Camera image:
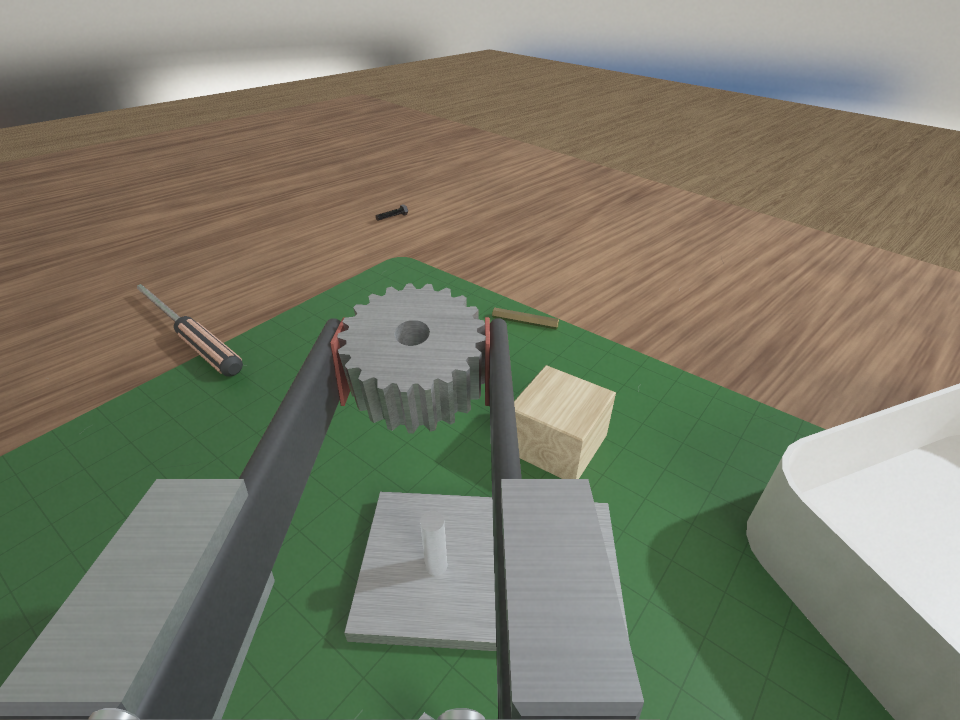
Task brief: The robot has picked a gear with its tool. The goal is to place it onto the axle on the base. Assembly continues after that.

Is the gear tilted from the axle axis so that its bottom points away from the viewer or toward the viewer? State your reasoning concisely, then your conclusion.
Bottom at (418, 376)
10 mm back along its center line: (415, 354)
If it were straight, that would be at (415, 350)
The difference has a component of 4.0 px toward the viewer
At about 2.09 px/mm, that's 4.0 / 2.09 = 1.9 mm
Its tail end leans asin(1.9 / 10) = 11° that way, so its bottom points away from the viewer
So: Away
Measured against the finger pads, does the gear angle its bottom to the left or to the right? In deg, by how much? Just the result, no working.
0°
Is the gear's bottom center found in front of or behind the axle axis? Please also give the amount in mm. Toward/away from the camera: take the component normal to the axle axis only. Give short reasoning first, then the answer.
Bottom at (418, 376), axle at (432, 521)
Gap along the axis ≈ 74.8 mm
Pushed straight on, it lands at (431, 520)
Its miss has a component of 0.1 px away from the viewer
Scale that way ≈ 2.17 px/mm
Offset = 0.1 / 2.17 = 0.0 mm
So: 0.0 mm
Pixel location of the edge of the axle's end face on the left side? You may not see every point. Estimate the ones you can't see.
(420, 522)
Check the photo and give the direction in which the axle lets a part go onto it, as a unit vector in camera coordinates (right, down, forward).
[0.00, 0.78, 0.63]
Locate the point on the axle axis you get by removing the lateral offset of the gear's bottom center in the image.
(418, 376)
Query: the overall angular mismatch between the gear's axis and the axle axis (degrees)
11
